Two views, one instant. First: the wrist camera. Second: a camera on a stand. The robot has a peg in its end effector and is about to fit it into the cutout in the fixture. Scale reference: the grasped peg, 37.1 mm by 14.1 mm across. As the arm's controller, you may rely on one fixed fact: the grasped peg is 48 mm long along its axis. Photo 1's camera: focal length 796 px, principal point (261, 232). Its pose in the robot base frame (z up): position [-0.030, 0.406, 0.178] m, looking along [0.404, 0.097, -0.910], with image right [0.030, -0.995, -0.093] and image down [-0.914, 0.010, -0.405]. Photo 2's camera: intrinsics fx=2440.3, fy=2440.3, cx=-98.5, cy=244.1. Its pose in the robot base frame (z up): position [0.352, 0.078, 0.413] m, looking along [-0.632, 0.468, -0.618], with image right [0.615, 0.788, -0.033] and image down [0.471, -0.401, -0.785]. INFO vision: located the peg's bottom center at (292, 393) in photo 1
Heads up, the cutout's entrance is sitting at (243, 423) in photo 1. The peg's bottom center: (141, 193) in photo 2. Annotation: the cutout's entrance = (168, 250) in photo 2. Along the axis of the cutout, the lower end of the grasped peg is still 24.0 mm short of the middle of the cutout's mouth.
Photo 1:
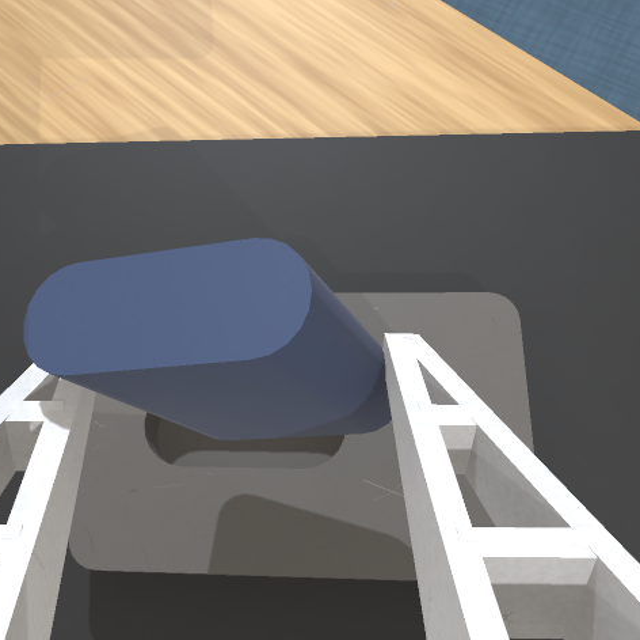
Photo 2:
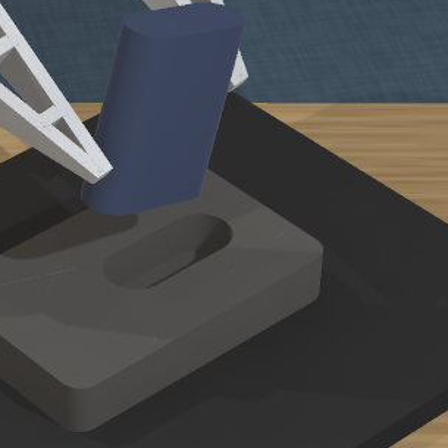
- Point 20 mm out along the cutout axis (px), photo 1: (230, 402)
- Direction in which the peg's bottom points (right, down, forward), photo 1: [0.36, 0.38, 0.85]
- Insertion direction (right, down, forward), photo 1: [0.09, 0.40, 0.91]
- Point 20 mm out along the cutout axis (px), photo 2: (171, 188)
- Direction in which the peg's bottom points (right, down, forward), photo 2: [-0.18, 0.87, 0.46]
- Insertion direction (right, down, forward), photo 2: [0.03, 0.79, 0.62]
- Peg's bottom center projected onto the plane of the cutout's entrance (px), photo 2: (138, 269)
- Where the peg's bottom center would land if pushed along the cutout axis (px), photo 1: (300, 421)
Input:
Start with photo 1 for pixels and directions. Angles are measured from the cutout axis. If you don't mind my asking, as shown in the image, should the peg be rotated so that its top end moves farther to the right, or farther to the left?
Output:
Its top end should move 16° farther to the right.
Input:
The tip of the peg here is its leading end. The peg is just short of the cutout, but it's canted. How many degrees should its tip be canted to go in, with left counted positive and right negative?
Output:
+16°
